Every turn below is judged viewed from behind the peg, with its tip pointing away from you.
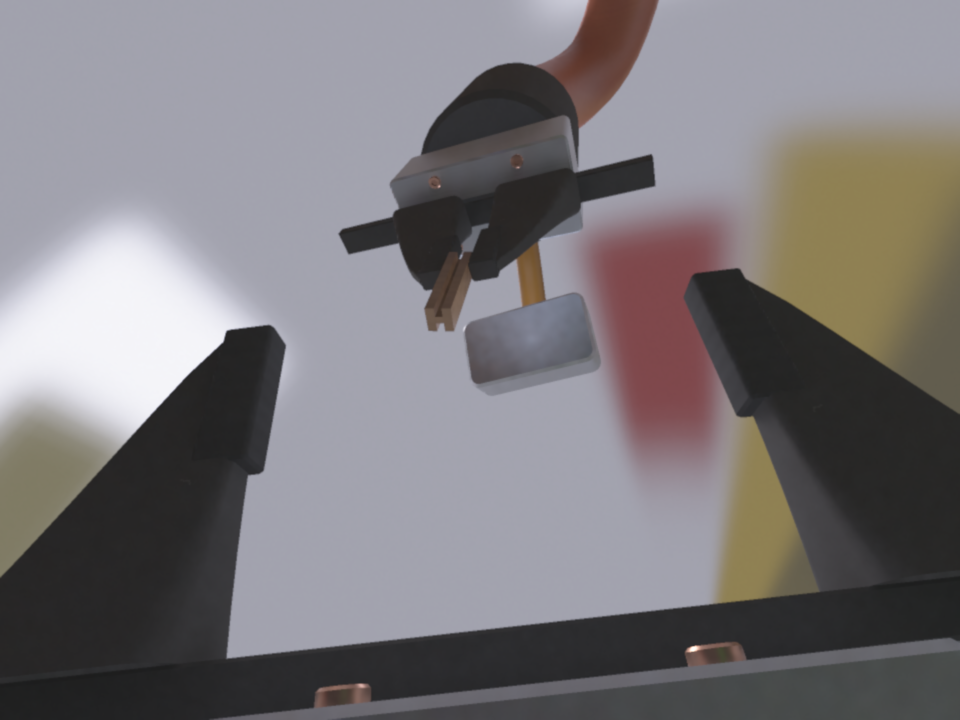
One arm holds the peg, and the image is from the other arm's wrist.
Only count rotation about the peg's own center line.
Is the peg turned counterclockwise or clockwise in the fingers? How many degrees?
counterclockwise, 11°
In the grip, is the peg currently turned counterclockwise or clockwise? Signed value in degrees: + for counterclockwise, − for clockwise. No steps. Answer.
11
